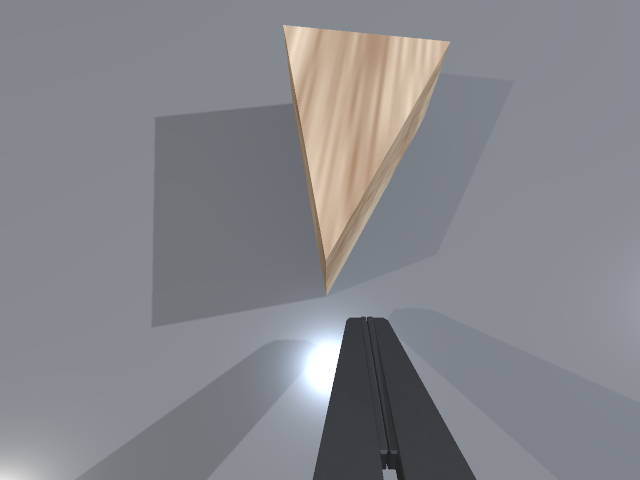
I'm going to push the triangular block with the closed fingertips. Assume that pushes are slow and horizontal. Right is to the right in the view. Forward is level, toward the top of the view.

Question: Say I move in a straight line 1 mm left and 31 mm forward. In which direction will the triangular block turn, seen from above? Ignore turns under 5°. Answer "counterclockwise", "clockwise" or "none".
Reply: clockwise

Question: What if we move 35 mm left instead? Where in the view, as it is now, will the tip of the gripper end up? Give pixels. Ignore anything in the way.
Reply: (233, 323)

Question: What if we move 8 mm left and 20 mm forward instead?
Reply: (335, 253)
